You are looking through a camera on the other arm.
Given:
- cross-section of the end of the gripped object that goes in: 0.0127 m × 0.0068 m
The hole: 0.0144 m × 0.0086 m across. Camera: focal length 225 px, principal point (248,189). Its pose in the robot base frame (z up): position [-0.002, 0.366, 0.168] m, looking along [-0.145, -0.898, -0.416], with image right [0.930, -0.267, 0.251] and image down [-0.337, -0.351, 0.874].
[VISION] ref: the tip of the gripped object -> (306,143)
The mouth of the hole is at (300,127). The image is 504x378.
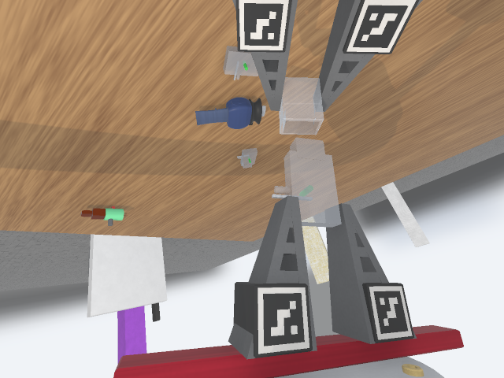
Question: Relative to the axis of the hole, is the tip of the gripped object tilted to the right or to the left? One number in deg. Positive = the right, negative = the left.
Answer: -1
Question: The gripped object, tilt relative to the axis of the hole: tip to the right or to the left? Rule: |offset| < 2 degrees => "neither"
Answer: neither
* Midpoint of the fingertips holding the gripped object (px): (312,203)
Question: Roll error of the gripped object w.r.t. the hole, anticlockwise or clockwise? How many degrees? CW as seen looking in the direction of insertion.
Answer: Clockwise, 12 degrees
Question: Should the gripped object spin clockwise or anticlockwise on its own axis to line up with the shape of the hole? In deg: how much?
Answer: Anticlockwise, 12 degrees
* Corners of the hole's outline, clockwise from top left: (285,121), (319,121), (314,133), (283,132)
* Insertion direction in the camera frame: [0.03, -0.93, 0.36]
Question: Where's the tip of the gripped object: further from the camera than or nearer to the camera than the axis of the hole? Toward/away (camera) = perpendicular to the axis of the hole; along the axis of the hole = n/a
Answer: Further
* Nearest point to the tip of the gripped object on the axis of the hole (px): (301,140)
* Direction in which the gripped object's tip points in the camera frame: [0.01, -0.93, 0.36]
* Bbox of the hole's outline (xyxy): [283, 121, 319, 133]
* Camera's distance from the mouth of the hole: 10.6 cm
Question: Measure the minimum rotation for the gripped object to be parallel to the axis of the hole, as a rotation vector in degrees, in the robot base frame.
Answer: [0, -1, 0]
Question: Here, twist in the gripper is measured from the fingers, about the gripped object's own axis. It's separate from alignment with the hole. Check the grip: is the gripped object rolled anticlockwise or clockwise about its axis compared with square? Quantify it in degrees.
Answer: Anticlockwise, 10 degrees
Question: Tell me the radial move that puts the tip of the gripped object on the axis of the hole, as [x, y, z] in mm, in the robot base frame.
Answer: [-1.8, 2.3, -0.5]
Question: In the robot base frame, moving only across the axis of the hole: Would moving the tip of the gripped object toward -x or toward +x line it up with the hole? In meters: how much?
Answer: -x, 0.0018 m
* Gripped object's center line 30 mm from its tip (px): (312,208)
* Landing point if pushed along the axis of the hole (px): (305,129)
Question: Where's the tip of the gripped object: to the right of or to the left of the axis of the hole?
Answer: Right
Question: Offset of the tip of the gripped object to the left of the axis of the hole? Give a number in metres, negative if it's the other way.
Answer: -0.0019
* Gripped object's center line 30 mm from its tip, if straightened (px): (311,208)
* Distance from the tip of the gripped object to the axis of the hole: 0.0030 m
